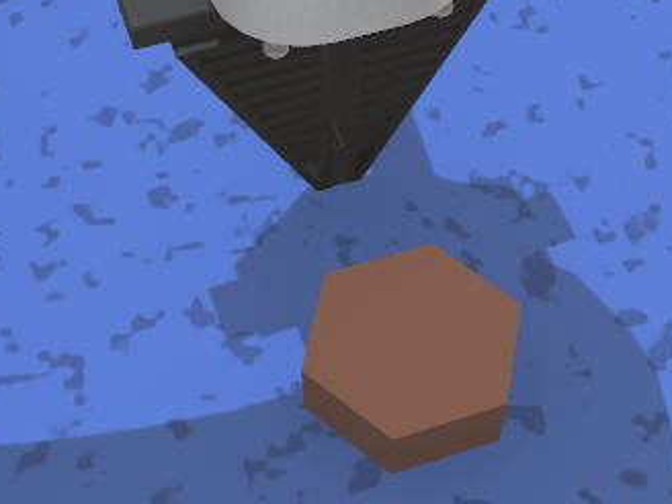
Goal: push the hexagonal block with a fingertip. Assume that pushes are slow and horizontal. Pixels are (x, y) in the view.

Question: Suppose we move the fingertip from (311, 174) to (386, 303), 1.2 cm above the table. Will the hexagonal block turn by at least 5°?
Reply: No
